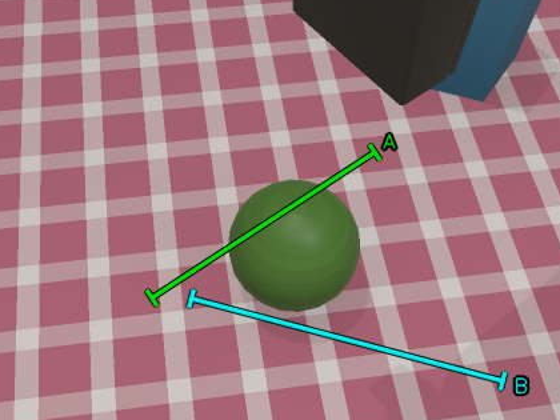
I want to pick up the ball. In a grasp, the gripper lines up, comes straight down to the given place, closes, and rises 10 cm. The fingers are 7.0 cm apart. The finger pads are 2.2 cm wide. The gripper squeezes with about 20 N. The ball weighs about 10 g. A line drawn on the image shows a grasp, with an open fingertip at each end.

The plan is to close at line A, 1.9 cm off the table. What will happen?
It's held firmly, and lifts cleanly.
